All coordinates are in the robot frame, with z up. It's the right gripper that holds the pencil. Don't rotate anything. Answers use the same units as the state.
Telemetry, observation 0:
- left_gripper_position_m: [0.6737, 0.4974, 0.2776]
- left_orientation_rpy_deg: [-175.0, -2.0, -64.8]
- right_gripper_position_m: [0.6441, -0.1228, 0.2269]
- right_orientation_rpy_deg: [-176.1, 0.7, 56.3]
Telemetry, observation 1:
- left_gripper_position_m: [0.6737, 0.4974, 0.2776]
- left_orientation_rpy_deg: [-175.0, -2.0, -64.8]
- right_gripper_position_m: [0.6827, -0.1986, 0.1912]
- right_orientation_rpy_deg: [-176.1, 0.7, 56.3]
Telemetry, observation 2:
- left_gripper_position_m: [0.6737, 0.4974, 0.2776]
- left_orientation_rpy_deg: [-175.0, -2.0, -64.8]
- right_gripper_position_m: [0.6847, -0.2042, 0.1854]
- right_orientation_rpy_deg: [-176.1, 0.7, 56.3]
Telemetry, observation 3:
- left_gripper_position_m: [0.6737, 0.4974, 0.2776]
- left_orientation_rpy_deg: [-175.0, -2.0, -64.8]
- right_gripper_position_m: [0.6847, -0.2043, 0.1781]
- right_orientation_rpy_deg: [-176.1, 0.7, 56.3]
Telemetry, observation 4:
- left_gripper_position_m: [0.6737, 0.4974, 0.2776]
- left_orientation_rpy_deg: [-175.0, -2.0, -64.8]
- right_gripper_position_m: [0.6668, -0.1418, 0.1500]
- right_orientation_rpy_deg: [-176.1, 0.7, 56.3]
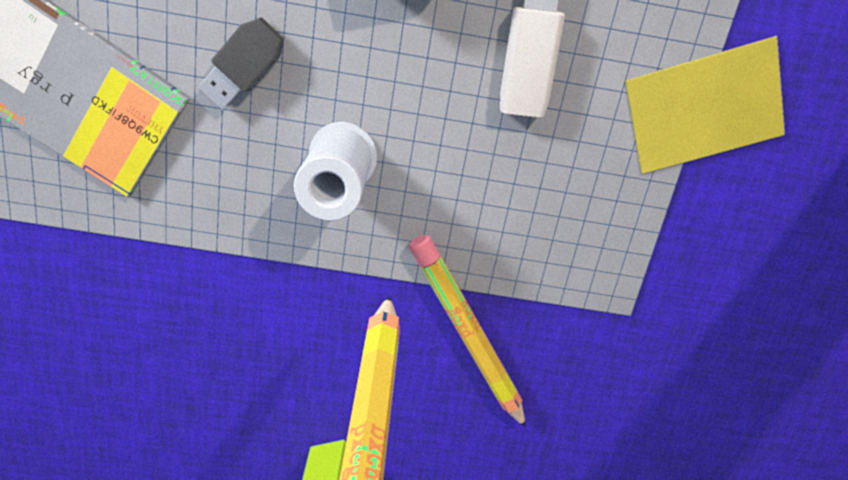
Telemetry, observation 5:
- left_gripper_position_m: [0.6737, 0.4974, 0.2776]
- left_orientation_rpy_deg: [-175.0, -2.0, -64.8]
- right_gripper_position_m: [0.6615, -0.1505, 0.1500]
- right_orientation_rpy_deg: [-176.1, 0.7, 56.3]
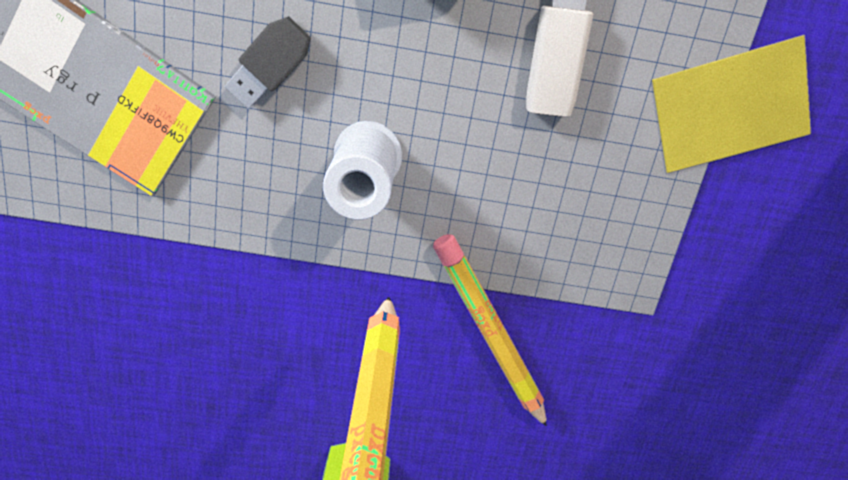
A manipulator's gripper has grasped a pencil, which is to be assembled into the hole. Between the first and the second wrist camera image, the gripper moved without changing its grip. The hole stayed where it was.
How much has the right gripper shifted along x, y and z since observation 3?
[-0.0232, 0.0538, -0.0281]
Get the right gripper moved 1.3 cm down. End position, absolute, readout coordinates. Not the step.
[0.6615, -0.1505, 0.1370]
